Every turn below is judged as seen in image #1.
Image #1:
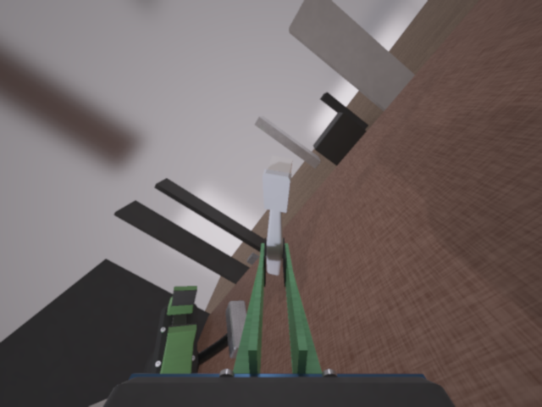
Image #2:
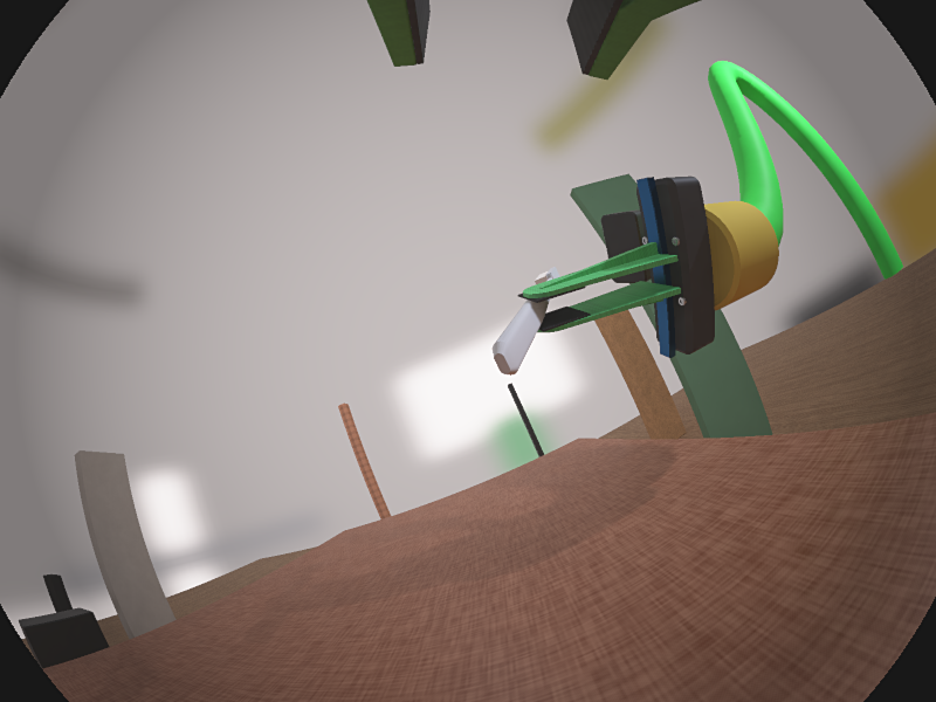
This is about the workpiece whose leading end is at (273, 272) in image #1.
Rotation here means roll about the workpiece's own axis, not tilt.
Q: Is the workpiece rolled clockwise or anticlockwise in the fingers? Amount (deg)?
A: clockwise, 13°
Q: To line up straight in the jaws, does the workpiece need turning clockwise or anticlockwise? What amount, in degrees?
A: anticlockwise, 13°
